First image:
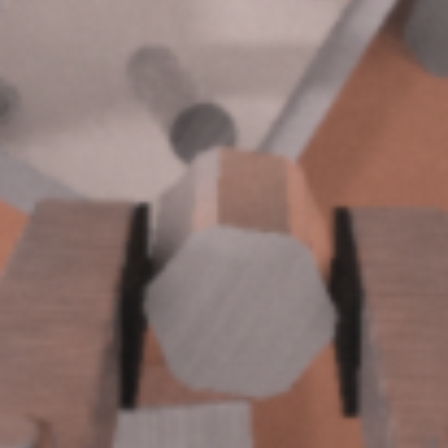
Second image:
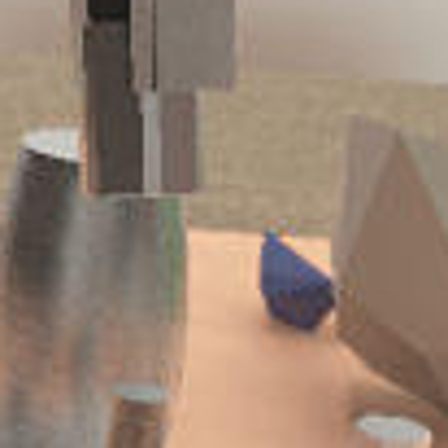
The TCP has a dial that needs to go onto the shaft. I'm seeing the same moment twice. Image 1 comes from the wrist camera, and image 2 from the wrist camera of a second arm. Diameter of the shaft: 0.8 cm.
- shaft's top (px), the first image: [203, 136]
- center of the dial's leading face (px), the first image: [240, 222]
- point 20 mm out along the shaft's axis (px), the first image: [235, 177]
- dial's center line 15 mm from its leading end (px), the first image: [240, 279]
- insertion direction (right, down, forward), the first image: [-0.16, -0.13, 0.98]
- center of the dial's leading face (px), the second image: [141, 193]
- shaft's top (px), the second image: [140, 391]
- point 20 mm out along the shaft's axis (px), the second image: [156, 250]
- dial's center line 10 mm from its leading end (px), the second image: [139, 118]
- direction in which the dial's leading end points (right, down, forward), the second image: [0.04, 0.99, 0.10]
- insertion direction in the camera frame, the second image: [-0.08, 0.96, 0.27]
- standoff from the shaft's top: 27.6 mm
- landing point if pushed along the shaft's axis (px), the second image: [119, 389]
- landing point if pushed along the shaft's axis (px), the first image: [195, 159]

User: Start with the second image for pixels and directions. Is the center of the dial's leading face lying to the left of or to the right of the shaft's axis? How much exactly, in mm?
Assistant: 2.9 mm left

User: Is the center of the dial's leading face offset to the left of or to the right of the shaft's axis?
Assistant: left

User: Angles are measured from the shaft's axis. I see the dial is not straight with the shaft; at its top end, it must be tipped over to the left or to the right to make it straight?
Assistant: It must be tipped to the right.

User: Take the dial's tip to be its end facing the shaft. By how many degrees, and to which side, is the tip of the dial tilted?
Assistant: 8° to the right

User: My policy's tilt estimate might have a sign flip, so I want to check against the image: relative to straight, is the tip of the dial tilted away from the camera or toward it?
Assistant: The tip is tilted toward the camera.
